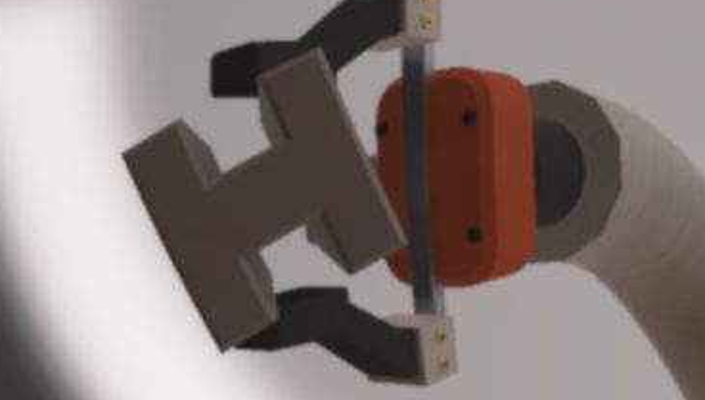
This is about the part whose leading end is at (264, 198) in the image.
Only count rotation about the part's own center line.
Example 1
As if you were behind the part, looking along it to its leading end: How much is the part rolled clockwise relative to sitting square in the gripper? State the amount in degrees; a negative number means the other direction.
22
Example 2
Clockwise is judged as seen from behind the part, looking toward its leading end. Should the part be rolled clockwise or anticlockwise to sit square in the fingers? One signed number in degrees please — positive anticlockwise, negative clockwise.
22
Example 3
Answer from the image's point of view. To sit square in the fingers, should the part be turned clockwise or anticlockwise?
Clockwise
